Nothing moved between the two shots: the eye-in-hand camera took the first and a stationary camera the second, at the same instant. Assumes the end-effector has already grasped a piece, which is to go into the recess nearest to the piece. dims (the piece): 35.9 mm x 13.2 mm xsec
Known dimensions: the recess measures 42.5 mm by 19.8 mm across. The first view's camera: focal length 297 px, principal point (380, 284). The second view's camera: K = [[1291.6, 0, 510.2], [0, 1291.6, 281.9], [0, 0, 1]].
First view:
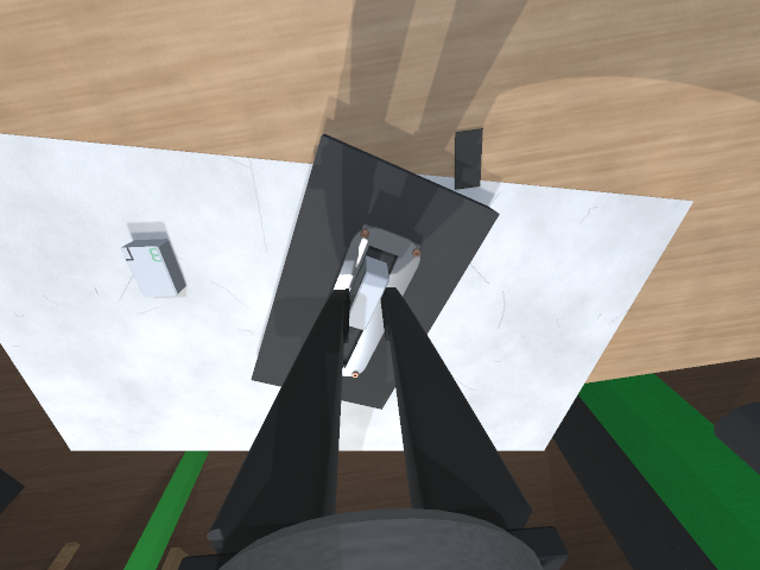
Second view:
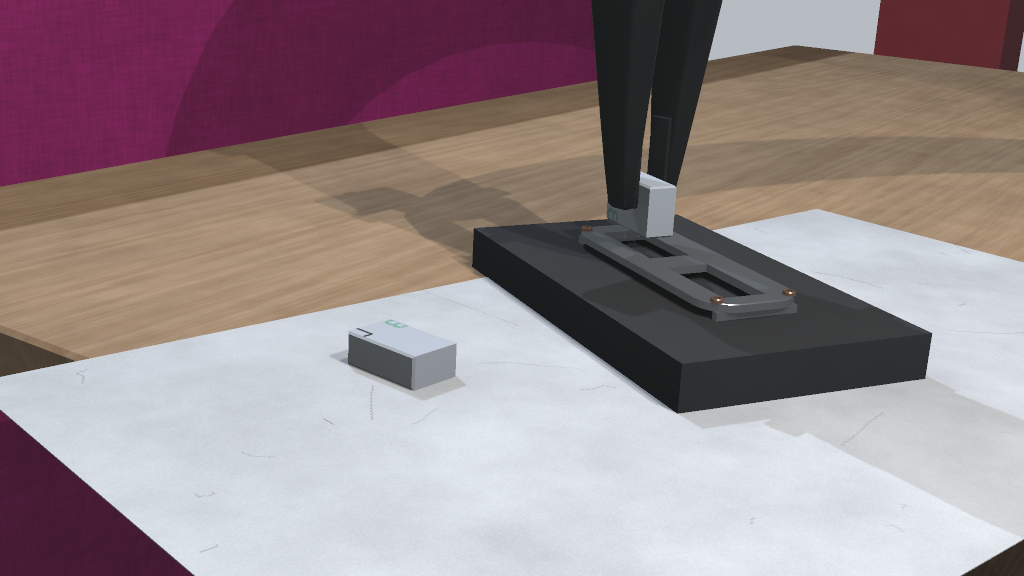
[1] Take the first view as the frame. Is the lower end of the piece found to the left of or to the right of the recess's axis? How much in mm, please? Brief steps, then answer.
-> Leading end at (365, 283), recess at (371, 279)
Gap along the axis ≈ 7.7 mm
Pushed straight in, it lands at (365, 277)
Its miss has a component of 6.3 px to the left
Scale that way ≈ 1.56 px/mm
Offset = 6.3 / 1.56 = 4.0 mm
So: Left, 4.0 mm
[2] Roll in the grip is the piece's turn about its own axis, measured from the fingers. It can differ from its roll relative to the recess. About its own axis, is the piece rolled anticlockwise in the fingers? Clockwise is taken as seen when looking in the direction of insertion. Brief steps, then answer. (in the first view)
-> Across its leading end, its midline runs from (356, 280) to (373, 286)
Square in the fingers, that would run from (355, 284) to (374, 283)
So it's rolled about 23° clockwise
So: No
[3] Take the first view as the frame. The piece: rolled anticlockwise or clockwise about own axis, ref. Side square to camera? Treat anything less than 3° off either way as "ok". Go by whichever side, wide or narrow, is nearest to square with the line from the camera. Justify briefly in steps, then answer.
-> Across its leading end, its midline runs from (356, 280) to (373, 286)
Square to the camera, that would run from (355, 284) to (374, 283)
So it's rolled about 23° clockwise
So: Clockwise
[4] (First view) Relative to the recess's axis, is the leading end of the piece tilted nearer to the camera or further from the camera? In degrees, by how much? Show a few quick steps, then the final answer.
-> Leading end at (365, 283)
20 mm back along its center line: (365, 300)
If it were straight, that would be at (366, 301)
The difference has a component of 0.2 px nearer to the camera
At about 1.52 px/mm, that's 0.2 / 1.52 = 0.1 mm
Its rear end leans asin(0.1 / 20) = 0° that way
So: 0°
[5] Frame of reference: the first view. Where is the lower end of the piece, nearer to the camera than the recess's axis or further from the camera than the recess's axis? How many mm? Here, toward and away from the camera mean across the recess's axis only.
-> Nearer, 1.5 mm
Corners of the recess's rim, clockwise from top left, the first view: (369, 245), (398, 256), (373, 310), (345, 301)
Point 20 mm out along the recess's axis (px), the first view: (372, 295)
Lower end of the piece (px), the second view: (638, 227)
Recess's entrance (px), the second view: (645, 243)
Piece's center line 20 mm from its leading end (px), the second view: (641, 183)
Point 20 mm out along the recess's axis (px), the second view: (648, 200)
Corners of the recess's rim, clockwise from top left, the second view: (603, 232), (640, 230), (689, 255), (650, 258)
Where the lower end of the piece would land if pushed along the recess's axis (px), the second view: (637, 244)
